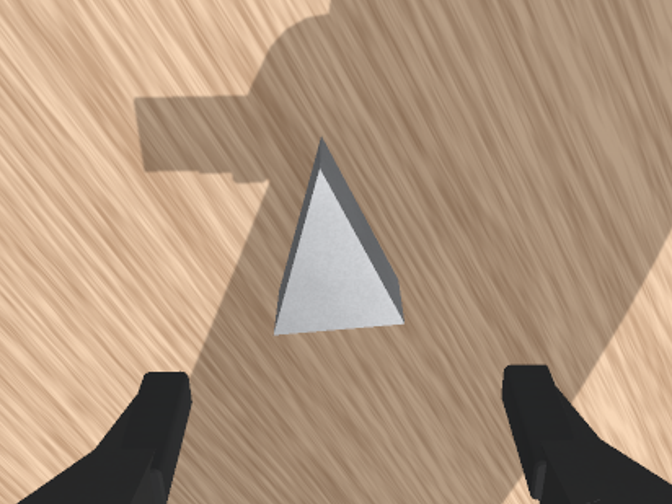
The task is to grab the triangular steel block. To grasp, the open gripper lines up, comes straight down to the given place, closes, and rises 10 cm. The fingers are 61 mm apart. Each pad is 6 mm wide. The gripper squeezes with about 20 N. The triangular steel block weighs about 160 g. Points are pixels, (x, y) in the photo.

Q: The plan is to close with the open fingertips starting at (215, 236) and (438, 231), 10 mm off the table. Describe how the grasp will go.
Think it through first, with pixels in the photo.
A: Way in: clear.
The fingers overlap it by 14 mm from their tips.
Width at the pads: 21 mm
Once gripped, the pads press on it about 20° from head-on.
Weight: about 160 g
Center of mass: (333, 258), 6 mm horizontally from the middle of where it's gripped
The pads can hold that.
Answer: It's held firmly, and lifts cleanly.
